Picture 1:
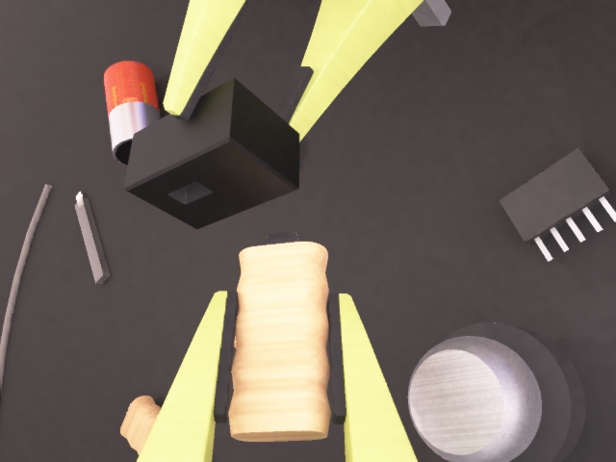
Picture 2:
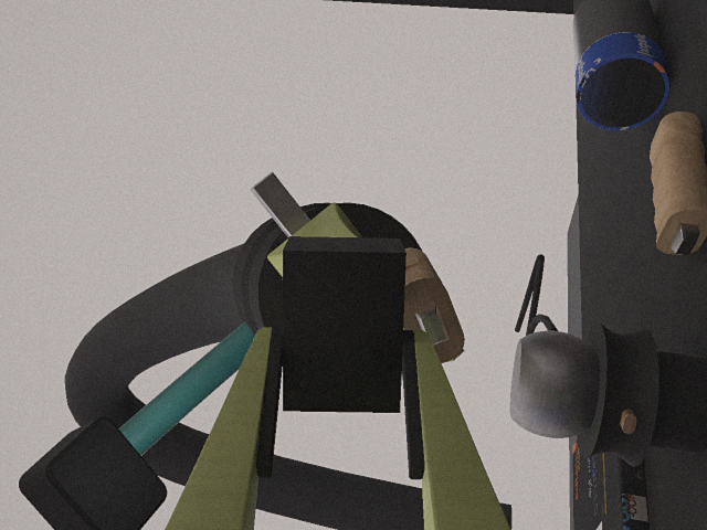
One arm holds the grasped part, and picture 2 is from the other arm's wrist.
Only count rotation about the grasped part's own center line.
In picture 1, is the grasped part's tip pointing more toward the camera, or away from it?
away
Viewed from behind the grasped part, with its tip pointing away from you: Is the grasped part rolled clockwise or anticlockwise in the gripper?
anticlockwise
